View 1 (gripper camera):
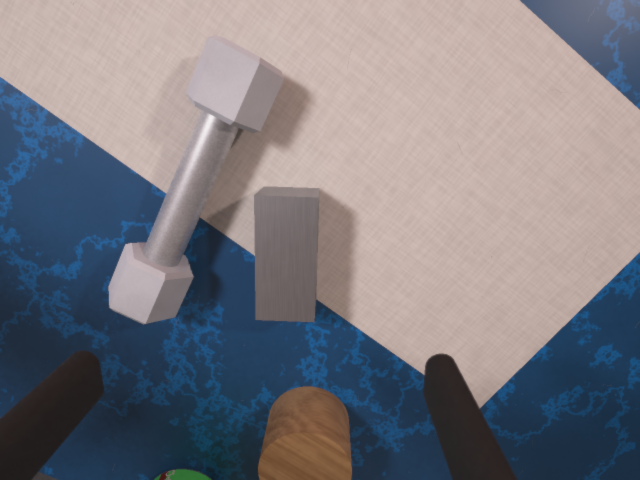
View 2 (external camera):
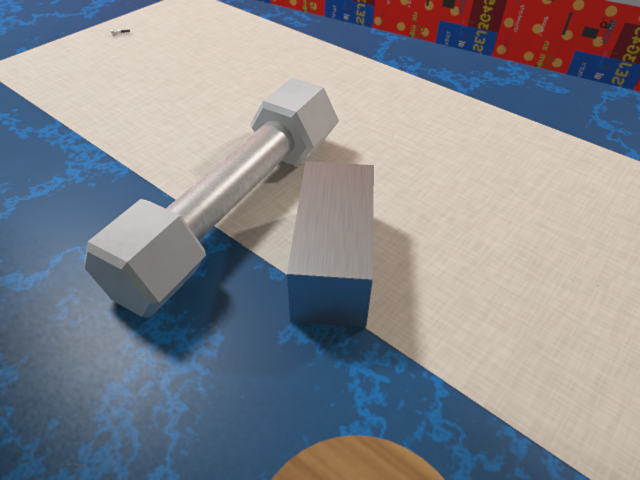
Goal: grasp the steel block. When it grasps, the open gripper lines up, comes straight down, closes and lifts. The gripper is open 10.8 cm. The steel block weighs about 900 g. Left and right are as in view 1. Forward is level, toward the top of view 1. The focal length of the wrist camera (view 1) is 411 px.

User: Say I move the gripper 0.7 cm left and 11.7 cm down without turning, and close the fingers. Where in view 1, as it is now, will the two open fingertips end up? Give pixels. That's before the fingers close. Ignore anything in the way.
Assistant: (194, 262) and (370, 263)

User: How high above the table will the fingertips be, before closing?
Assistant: 4.0 cm

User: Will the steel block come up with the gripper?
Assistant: No

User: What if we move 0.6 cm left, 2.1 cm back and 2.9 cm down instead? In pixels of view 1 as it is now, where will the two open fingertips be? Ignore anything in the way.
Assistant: (133, 376) and (389, 379)

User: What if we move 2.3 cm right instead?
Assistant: (169, 374) and (491, 378)
